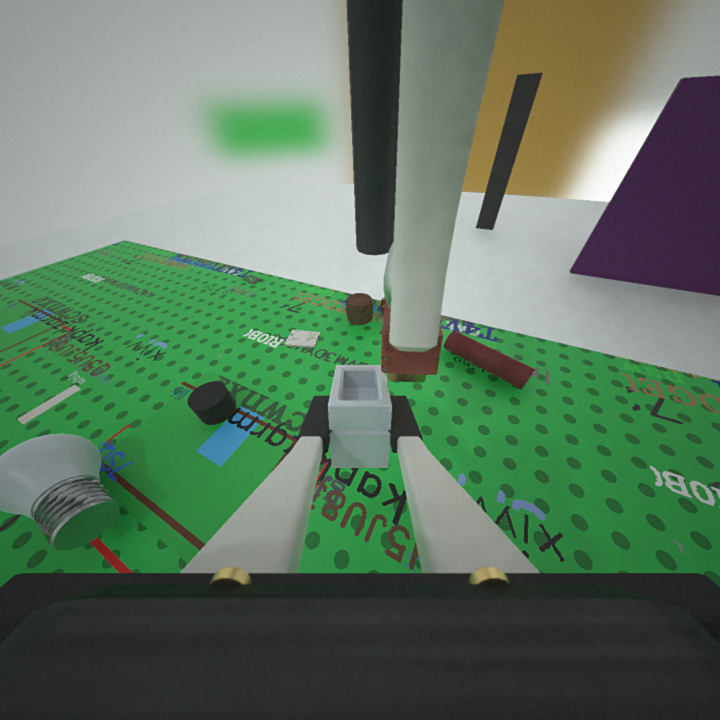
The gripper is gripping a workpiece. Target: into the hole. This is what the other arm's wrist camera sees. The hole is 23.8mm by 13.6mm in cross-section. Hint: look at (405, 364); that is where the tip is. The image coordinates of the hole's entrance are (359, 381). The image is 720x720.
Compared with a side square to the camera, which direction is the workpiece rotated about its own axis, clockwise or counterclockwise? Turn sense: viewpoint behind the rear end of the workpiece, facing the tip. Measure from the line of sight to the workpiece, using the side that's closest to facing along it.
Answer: counterclockwise

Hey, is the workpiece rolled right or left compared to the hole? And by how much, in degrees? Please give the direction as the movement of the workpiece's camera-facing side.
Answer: 7° left

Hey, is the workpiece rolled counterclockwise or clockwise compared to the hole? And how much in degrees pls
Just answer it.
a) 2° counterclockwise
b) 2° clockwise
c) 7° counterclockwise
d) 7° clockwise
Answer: d

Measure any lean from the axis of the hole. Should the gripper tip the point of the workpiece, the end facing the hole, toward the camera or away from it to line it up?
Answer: Toward the camera
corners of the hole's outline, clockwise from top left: (344, 368), (375, 368), (379, 398), (340, 398)
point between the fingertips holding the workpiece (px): (407, 322)
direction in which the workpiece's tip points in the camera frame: [0.04, 0.85, 0.53]
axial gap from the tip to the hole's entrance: 7 mm
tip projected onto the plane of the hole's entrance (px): (404, 381)
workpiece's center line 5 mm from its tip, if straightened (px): (406, 352)
